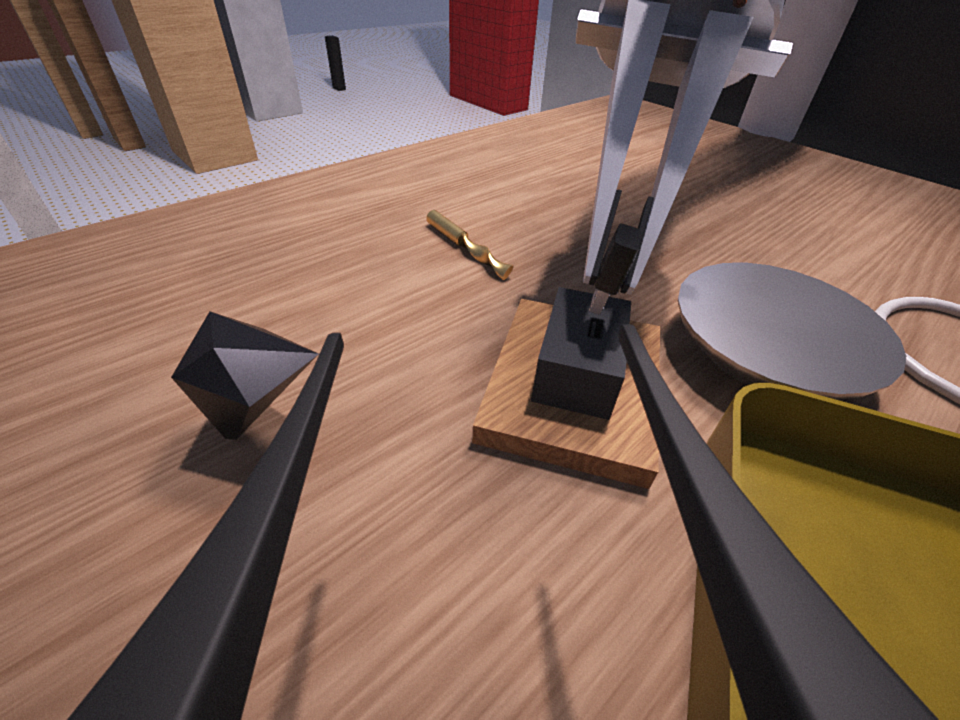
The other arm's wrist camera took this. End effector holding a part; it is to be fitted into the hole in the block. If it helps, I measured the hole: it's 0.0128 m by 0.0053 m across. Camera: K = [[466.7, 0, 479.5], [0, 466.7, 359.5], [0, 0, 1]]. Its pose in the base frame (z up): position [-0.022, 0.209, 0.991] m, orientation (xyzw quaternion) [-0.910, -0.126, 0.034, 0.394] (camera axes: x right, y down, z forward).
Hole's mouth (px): (595,328)
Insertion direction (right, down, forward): [-0.04, 0.73, 0.69]
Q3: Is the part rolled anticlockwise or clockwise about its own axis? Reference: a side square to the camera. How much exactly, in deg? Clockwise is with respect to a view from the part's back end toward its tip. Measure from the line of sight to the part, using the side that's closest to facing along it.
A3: Anticlockwise, 6°
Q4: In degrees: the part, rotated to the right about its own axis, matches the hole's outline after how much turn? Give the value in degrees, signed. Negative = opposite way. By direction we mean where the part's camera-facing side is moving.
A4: +2
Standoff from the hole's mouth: 10 mm
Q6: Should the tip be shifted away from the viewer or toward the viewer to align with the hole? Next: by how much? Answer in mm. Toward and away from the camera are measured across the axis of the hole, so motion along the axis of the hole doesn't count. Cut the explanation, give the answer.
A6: Toward, 2 mm
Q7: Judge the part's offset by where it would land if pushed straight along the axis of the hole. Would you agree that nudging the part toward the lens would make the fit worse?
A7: No
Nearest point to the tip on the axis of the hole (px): (601,308)
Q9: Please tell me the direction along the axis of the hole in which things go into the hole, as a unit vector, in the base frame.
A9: [0.00, 0.00, -1.00]
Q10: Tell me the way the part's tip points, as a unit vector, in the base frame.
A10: [-0.15, 0.01, -0.99]
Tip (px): (596,305)
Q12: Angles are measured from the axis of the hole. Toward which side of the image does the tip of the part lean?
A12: Left
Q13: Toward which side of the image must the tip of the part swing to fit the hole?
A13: Right
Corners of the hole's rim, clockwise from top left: (591,317), (603,320), (600,339), (587,336)
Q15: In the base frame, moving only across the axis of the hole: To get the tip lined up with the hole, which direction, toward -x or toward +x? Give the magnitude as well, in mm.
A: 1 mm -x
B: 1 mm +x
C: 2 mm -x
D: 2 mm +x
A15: D
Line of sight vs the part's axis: 56°
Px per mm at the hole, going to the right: 2.5
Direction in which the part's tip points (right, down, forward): [-0.18, 0.68, 0.71]
